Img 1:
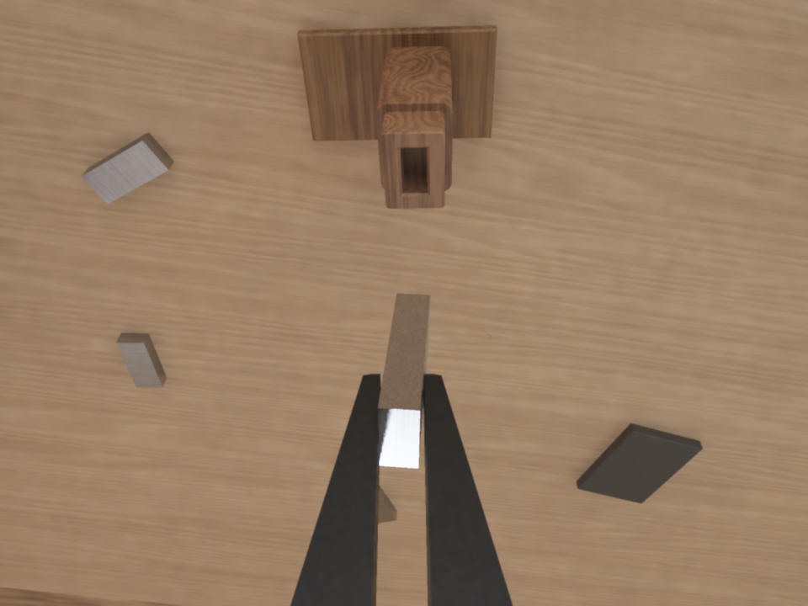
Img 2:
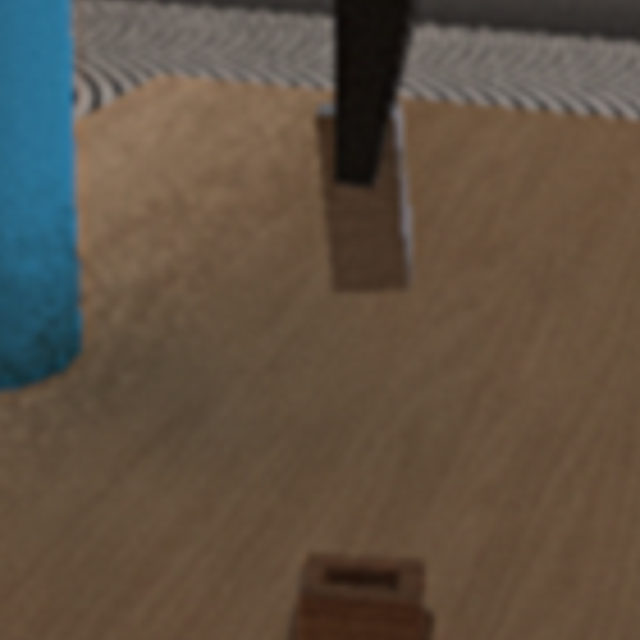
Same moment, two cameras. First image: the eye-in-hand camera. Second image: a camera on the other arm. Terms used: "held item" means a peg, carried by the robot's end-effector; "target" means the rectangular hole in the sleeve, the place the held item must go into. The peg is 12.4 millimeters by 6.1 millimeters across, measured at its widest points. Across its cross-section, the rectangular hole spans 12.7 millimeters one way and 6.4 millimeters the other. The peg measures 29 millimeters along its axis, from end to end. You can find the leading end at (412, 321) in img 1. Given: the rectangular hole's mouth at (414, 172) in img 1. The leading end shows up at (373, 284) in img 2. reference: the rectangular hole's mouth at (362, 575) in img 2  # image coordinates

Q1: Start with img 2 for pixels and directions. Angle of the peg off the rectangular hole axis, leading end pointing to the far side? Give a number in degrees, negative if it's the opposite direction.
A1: +2

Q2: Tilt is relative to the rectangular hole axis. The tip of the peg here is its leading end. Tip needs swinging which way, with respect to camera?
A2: Toward the camera.

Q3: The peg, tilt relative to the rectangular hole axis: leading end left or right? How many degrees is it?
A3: Right, 6°

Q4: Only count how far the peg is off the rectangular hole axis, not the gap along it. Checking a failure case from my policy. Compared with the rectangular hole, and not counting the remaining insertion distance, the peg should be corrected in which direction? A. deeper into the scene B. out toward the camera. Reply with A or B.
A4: B

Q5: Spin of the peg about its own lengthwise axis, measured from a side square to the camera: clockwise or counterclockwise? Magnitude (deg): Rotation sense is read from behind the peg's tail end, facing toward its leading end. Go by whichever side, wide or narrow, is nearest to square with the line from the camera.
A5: Can't tell exactly from this view: somewhere between 18° clockwise and 10° counterclockwise. A closer look or another angle would help.
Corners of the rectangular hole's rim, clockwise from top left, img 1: (400, 149), (426, 149), (427, 194), (402, 194)
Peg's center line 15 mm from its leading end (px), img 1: (406, 375)
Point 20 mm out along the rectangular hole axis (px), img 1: (411, 218)
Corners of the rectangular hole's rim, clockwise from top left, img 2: (327, 564), (399, 568), (397, 587), (324, 582)
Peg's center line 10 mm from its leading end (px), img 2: (368, 225)
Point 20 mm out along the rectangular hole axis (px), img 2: (365, 473)
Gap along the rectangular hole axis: 53 mm
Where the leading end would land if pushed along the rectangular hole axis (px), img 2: (365, 572)
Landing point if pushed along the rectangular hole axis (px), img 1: (419, 174)

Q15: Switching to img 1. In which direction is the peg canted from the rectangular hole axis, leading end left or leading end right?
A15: Right
